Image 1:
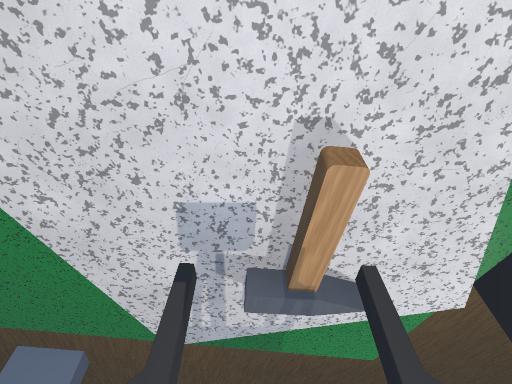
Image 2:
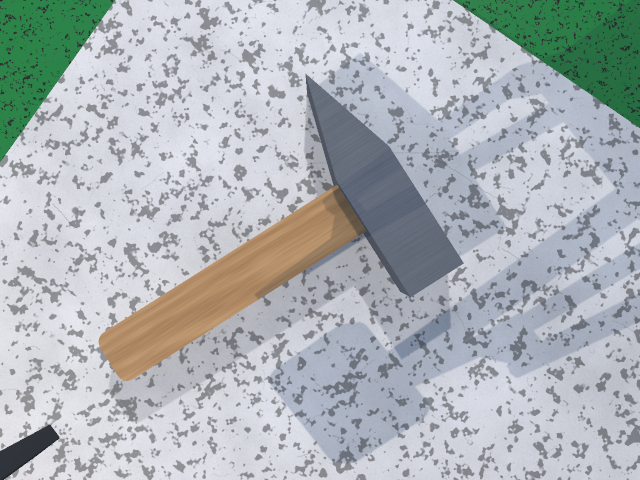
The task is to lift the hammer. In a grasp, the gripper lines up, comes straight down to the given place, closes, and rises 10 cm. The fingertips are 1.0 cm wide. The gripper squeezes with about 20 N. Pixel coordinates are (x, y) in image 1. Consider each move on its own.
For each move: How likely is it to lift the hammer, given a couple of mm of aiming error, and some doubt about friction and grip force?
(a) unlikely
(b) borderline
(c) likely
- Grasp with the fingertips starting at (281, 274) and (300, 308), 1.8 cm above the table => b
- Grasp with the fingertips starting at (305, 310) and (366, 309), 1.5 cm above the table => a
